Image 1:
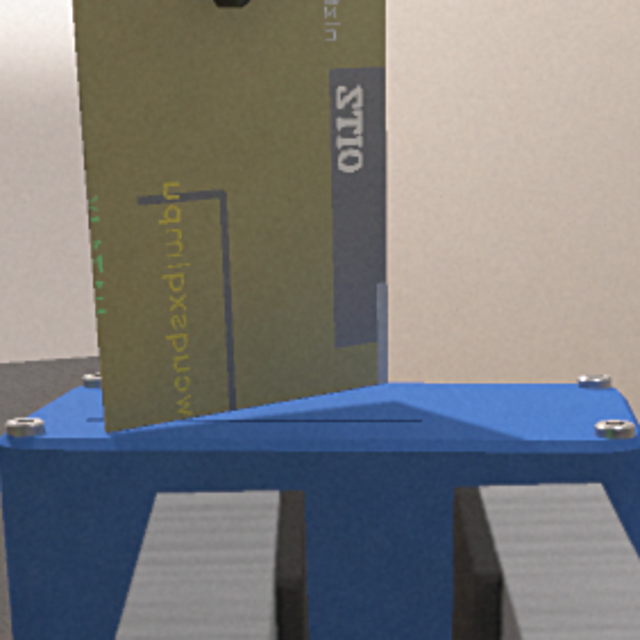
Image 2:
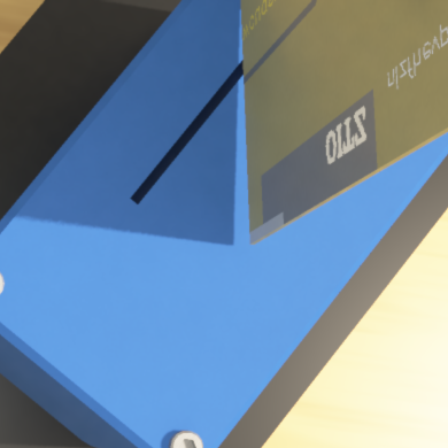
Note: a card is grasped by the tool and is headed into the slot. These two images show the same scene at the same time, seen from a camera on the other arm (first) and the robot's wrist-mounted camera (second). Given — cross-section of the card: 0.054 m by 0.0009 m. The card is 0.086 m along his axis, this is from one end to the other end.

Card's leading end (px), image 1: (254, 406)
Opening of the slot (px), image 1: (252, 420)
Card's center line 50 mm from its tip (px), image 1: (241, 88)
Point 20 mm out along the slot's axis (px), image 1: (248, 295)
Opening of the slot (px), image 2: (223, 91)
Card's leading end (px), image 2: (246, 103)
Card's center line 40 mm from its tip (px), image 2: (333, 13)
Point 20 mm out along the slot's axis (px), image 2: (265, 56)
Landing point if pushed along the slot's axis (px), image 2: (243, 105)
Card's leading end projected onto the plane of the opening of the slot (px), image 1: (254, 415)

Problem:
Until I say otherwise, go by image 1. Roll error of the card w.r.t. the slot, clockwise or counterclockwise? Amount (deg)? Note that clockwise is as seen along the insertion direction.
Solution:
Counterclockwise, 39°

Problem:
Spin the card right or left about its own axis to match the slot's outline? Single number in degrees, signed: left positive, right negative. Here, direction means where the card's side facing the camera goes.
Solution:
39

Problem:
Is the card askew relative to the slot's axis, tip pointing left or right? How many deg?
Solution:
Right, 1°

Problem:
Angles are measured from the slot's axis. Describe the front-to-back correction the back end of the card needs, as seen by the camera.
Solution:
Leaning away from the camera

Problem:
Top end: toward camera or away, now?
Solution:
toward

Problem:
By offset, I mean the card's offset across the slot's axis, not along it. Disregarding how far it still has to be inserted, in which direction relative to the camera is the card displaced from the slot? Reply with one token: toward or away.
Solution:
away

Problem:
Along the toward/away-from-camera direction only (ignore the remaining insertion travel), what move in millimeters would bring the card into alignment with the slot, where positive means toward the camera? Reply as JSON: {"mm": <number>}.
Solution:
{"mm": 4.8}
